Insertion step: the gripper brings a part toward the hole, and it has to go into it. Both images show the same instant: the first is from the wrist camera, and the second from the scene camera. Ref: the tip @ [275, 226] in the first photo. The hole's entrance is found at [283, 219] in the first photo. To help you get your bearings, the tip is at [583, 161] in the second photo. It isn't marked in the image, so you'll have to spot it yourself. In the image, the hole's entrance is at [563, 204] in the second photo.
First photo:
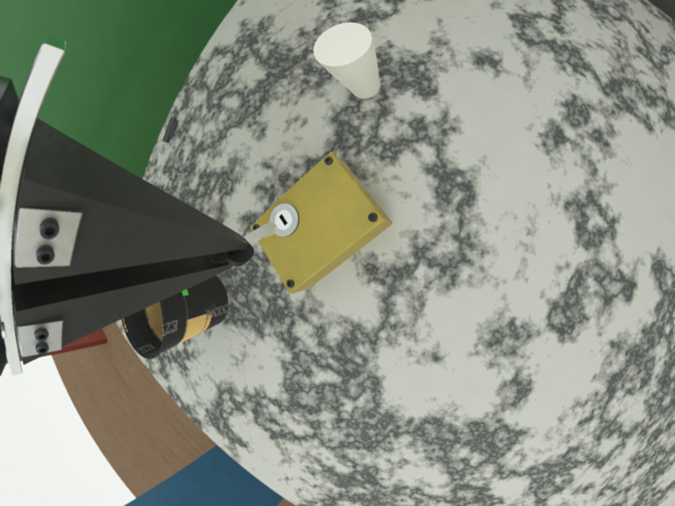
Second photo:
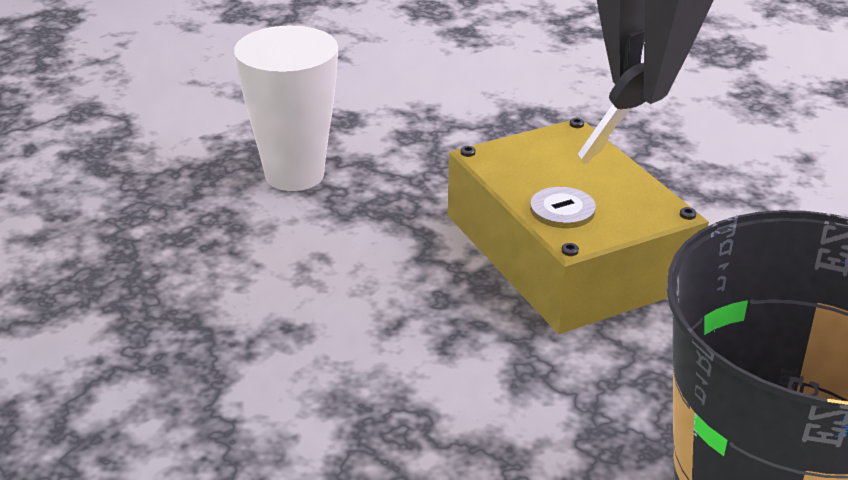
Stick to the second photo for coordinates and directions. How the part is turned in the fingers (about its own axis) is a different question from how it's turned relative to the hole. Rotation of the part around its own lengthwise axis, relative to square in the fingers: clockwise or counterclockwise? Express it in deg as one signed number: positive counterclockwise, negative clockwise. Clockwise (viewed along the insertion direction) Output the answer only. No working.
-2.3

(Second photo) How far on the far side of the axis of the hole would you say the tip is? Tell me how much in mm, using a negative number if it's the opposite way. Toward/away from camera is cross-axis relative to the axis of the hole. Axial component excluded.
+4

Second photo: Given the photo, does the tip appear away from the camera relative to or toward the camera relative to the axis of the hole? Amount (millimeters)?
away, 4 mm

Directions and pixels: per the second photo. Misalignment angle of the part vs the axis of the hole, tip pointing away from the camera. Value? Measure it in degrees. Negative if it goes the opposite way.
+7.7

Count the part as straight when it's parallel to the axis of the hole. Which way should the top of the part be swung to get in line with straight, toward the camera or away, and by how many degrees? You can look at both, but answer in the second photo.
Away from the camera, 7.7°

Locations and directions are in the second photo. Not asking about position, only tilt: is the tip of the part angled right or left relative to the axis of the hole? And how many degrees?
left, 24.3°

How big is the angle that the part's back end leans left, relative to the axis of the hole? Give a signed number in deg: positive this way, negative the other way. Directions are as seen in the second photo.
-24.3

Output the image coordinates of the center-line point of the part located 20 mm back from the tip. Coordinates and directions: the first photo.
[255, 237]

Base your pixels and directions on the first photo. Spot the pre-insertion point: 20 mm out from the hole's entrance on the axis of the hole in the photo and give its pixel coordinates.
[267, 216]

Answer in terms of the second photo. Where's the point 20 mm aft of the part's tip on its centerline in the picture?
[611, 121]

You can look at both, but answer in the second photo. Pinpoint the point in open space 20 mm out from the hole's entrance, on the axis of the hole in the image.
[567, 156]

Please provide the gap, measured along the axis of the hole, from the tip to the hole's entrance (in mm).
16 mm

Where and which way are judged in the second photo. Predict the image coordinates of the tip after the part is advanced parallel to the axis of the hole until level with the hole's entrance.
[579, 199]

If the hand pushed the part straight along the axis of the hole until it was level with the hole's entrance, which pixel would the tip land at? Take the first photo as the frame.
[288, 227]
